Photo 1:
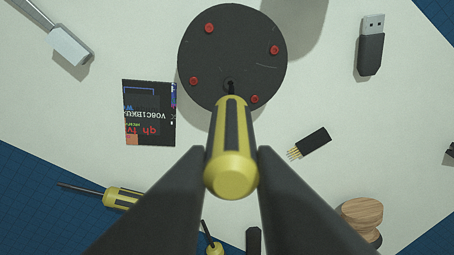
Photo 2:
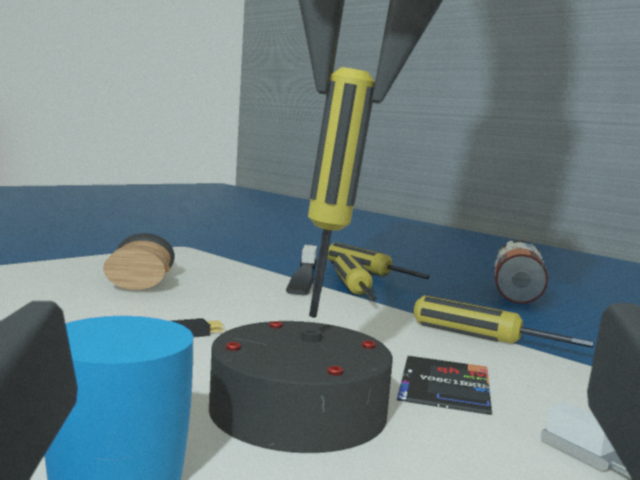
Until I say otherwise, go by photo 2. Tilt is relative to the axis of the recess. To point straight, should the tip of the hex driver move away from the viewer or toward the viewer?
toward
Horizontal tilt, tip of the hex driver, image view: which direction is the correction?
Right
